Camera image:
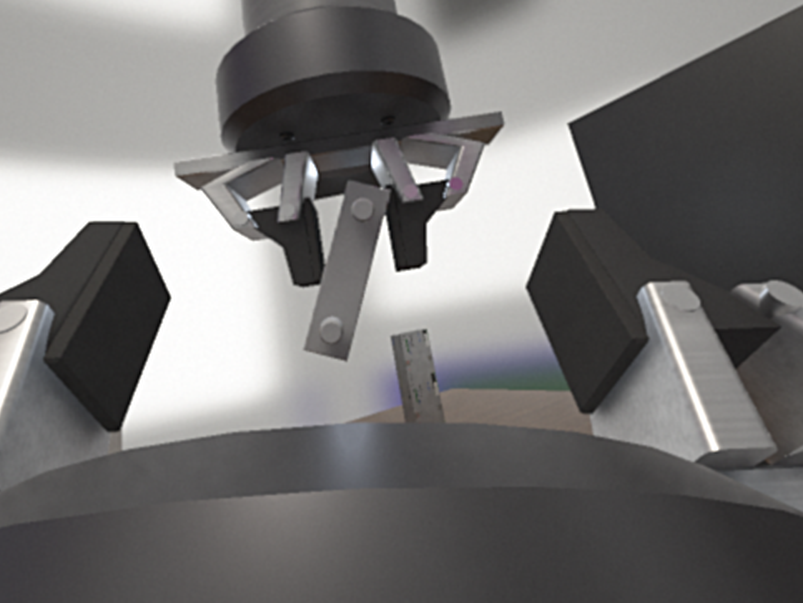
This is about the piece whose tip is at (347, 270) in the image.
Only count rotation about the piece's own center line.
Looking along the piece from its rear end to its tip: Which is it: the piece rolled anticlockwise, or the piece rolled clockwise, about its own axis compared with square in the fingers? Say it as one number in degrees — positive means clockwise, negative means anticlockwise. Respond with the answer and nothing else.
-23.7

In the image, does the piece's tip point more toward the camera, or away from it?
Toward

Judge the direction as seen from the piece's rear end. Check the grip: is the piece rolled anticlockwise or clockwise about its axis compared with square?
Anticlockwise

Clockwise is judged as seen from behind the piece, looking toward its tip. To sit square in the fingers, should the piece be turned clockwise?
Yes
